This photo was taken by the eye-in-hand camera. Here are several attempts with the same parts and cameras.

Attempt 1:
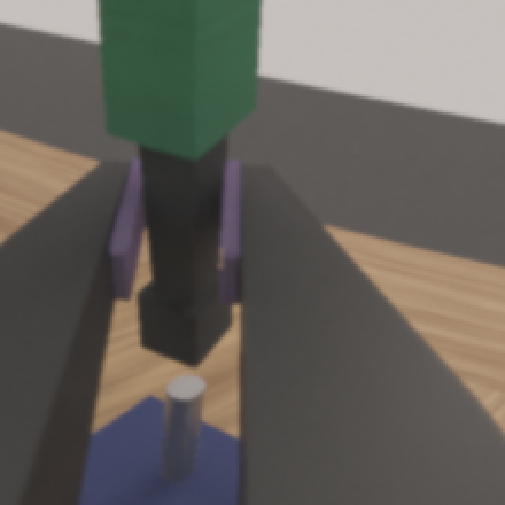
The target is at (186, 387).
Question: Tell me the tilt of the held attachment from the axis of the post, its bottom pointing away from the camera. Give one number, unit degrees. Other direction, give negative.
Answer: 10
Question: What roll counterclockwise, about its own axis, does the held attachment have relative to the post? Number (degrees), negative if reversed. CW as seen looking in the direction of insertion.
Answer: 6
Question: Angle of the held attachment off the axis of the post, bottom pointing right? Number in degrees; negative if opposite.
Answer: 5
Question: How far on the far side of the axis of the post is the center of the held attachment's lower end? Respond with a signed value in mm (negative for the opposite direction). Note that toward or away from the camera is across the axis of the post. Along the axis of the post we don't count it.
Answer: -1.2
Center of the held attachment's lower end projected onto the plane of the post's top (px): (181, 390)

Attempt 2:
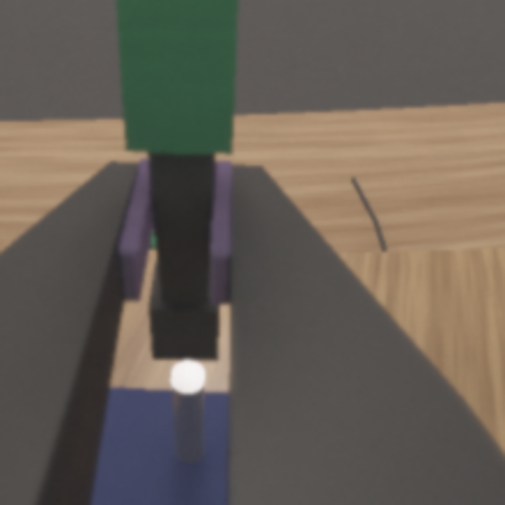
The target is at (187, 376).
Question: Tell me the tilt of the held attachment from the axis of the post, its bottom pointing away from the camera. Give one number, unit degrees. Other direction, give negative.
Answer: 1
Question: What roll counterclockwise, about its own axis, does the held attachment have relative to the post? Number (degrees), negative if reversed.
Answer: 0
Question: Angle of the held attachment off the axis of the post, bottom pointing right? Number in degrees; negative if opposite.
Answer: 0
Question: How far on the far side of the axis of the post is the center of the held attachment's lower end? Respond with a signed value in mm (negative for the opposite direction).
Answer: 0.0
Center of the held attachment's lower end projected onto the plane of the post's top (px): (187, 376)

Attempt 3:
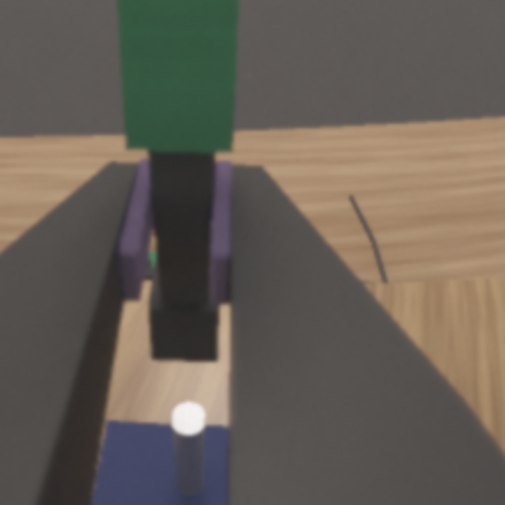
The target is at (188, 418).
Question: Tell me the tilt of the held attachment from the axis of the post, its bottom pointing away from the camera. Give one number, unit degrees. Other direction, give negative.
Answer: 0
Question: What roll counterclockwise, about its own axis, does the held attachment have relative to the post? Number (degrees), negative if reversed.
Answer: 0
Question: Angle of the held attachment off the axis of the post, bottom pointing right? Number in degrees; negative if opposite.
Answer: 0
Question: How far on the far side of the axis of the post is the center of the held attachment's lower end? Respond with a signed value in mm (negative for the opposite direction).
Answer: 0.0
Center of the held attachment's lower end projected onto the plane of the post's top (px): (188, 418)

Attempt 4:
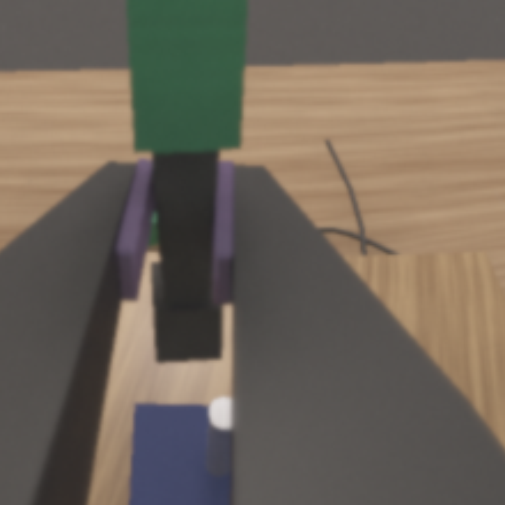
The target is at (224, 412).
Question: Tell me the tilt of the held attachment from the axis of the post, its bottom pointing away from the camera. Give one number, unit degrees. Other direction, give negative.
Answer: -7
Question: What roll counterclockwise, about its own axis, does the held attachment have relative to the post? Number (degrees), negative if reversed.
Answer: 4
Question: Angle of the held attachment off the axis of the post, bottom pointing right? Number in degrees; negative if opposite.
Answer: 3
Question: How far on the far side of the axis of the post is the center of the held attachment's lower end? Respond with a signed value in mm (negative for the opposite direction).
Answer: -5.0
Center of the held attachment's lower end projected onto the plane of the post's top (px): (181, 429)

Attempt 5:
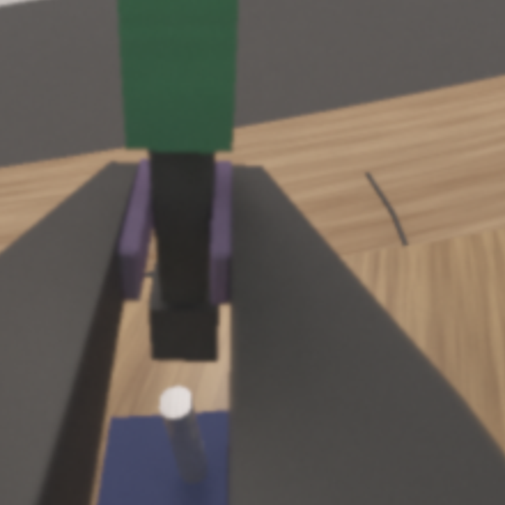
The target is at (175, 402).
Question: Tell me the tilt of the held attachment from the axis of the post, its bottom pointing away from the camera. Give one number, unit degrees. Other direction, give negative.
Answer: 2
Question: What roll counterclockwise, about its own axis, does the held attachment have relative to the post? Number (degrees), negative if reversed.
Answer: -1
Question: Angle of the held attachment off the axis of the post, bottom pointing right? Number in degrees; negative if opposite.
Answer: -8
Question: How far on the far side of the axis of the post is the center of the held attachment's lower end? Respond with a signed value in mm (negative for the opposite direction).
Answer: -1.5
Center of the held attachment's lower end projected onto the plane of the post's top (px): (202, 402)
